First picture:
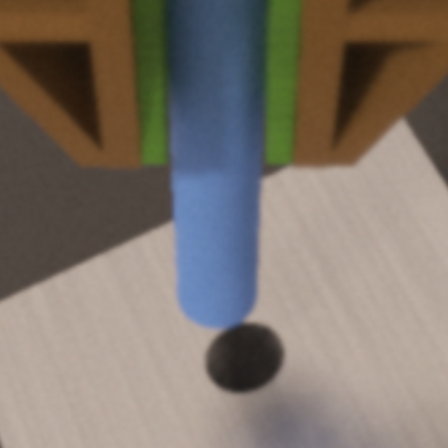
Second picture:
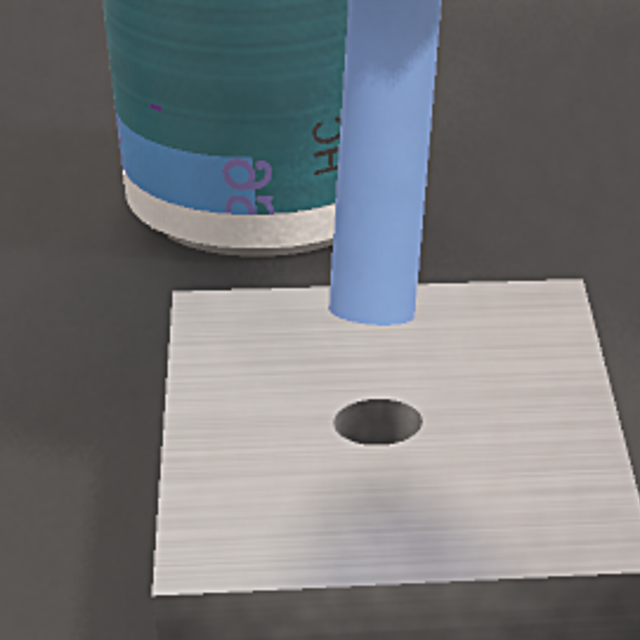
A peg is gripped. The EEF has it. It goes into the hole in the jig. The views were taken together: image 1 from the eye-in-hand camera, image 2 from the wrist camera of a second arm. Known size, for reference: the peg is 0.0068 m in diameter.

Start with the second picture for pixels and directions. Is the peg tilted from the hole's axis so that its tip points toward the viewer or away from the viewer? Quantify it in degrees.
toward, 12 degrees

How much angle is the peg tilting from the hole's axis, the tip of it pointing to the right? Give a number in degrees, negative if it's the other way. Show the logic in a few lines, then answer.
Tip at (371, 312)
20 mm back along its center line: (391, 54)
If it were straight, that would be at (362, 68)
The difference has a component of 30.0 px to the right
At about 13.56 px/mm, that's 30.0 / 13.56 = 2.2 mm
Its upper end leans asin(2.2 / 20) = 6° that way, so its tip points to the left
Answer: -6
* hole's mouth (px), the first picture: (244, 357)
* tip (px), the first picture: (217, 293)
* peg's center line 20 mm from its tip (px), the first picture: (217, 151)
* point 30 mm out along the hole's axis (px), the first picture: (158, 151)
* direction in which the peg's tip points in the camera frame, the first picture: [0.00, 0.58, 0.81]
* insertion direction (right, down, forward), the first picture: [0.23, 0.60, 0.77]
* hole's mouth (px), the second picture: (378, 421)
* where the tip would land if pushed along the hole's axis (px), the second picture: (376, 422)
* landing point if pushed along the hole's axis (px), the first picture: (243, 356)
